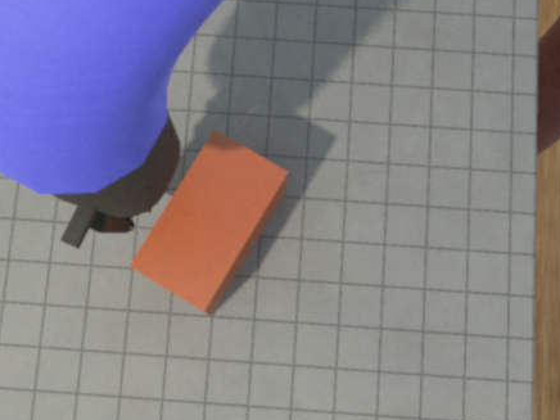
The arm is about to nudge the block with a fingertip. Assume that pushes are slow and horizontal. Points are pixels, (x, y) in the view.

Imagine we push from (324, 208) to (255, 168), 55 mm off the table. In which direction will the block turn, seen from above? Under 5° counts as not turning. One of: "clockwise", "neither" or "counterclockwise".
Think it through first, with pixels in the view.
In the view, it goes mostly left.
The center of mass is at (212, 226). Projected to the push's height, it's at (209, 219).
The push's line passes above the center of mass.
Pushing left, above the center of mass, turns it counterclockwise.
Answer: counterclockwise
